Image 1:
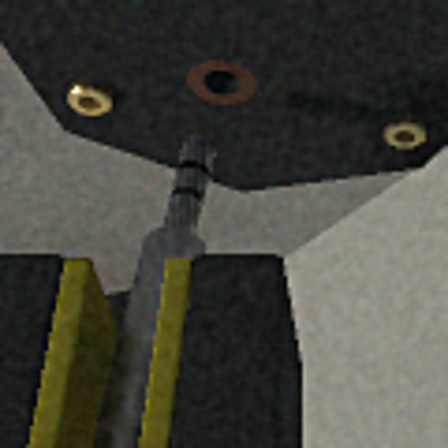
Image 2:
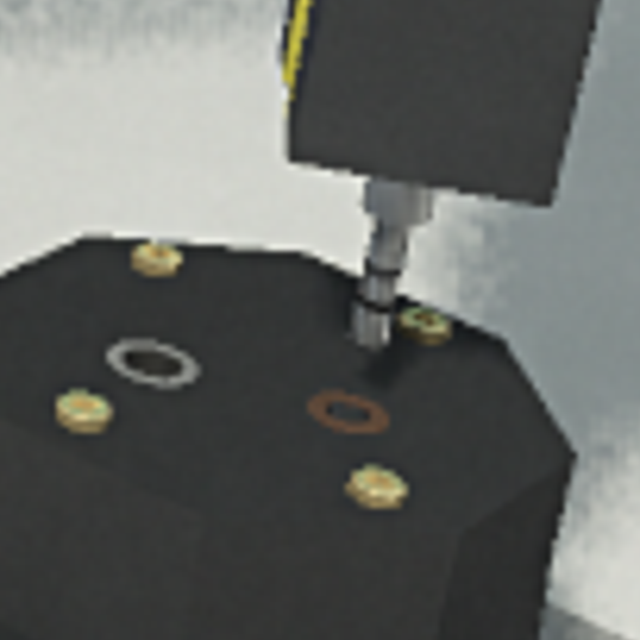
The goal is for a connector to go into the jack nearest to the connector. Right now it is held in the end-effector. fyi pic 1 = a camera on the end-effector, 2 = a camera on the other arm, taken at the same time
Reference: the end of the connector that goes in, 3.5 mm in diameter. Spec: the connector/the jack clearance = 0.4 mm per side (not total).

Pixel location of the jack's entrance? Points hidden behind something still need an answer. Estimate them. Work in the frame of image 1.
(221, 82)
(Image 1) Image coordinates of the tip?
(201, 139)
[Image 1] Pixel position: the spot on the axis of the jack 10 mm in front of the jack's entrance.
(212, 152)
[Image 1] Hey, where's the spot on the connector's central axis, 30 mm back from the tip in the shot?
(142, 382)
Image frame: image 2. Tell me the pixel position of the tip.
(366, 342)
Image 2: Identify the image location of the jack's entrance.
(348, 413)
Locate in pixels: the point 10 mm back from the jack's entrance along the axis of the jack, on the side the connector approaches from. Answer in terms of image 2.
(369, 316)
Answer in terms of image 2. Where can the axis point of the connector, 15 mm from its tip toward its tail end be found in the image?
(398, 200)
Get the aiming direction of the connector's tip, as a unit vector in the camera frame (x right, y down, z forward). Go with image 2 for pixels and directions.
[-0.16, 0.92, 0.35]
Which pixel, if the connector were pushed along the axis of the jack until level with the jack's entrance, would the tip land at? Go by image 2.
(350, 420)
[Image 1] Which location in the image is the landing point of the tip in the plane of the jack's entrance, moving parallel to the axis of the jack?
(208, 82)
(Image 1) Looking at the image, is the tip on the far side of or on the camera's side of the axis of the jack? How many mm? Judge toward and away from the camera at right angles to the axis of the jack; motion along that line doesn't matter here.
Far side, 0.4 mm
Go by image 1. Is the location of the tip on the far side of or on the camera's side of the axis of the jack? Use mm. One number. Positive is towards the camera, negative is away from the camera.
-0.4
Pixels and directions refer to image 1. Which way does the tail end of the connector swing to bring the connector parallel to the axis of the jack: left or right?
Right
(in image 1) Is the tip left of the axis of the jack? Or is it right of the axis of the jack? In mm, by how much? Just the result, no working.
Left, 1.4 mm
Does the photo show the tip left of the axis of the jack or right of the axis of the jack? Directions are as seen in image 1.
Left
